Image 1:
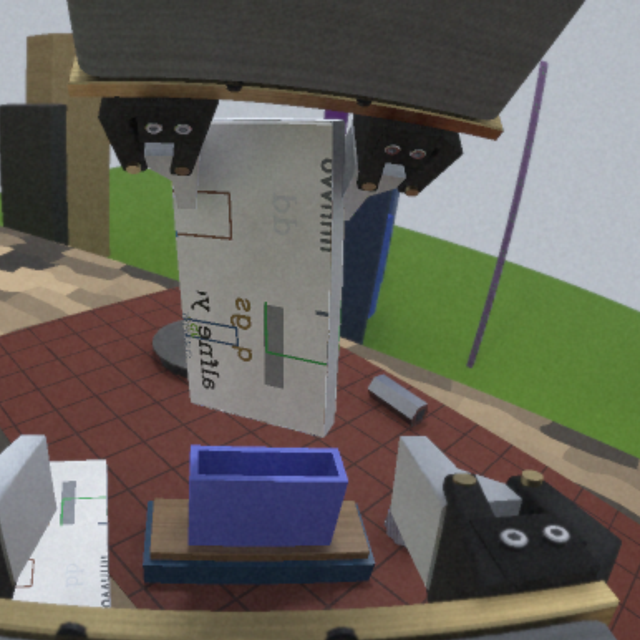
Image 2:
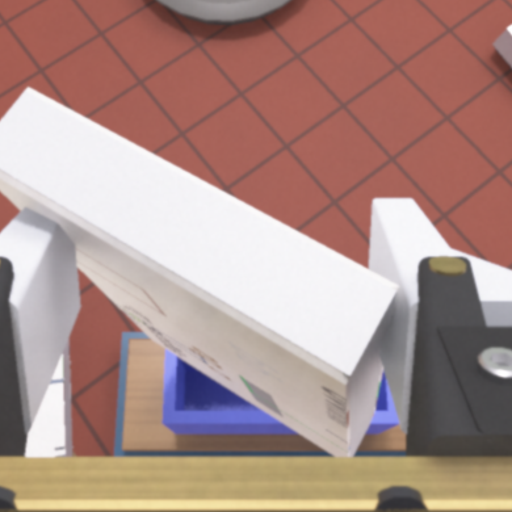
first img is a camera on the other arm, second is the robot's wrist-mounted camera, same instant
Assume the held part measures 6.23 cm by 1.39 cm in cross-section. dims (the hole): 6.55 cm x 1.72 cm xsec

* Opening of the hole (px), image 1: [268, 463]
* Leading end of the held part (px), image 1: [260, 412]
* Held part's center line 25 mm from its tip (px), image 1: [259, 361]
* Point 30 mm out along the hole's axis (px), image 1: [275, 411]
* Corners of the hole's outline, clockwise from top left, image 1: [197, 450], [332, 453], [339, 476], [198, 474]
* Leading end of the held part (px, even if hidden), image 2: [259, 377]
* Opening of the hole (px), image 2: [280, 382]
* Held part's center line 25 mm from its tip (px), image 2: [248, 358]
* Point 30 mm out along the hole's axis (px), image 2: [285, 367]
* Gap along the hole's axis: 31 mm
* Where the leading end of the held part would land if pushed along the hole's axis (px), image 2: [258, 391]
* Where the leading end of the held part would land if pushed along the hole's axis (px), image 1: [253, 467]
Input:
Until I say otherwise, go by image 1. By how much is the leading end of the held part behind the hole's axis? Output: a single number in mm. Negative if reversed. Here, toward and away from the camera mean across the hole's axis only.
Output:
-4
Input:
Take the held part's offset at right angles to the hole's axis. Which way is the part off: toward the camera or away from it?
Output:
Toward the camera, 4 mm.
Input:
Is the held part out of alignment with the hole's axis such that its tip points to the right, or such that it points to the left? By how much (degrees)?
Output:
7° right
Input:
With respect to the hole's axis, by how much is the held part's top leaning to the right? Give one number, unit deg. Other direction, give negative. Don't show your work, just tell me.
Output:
-7
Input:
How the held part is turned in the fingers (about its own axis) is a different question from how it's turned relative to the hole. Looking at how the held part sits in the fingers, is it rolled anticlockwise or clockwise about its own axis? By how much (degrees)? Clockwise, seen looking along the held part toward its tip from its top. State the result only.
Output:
32° clockwise
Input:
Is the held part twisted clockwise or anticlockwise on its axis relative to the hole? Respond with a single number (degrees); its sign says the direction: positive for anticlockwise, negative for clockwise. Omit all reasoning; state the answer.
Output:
-32
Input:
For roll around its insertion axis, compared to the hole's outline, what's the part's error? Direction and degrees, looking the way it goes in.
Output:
Clockwise 32°
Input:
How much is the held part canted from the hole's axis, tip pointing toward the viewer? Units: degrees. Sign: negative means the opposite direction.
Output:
1
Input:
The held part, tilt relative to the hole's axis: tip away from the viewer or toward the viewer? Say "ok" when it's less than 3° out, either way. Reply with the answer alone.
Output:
ok
